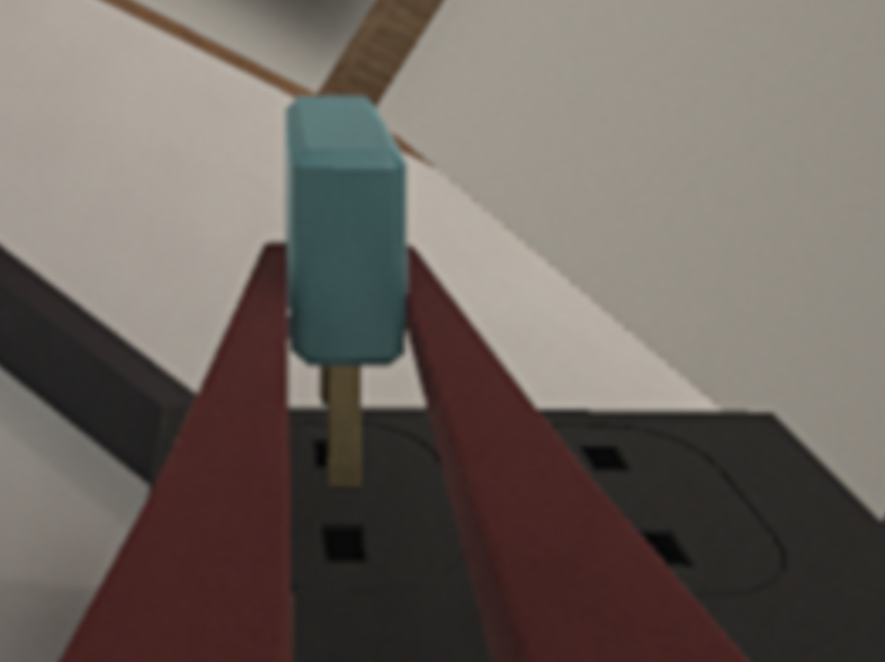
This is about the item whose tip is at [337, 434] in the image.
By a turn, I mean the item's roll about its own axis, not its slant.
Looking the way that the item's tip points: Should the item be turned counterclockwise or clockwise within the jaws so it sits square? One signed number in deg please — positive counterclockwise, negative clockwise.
-1
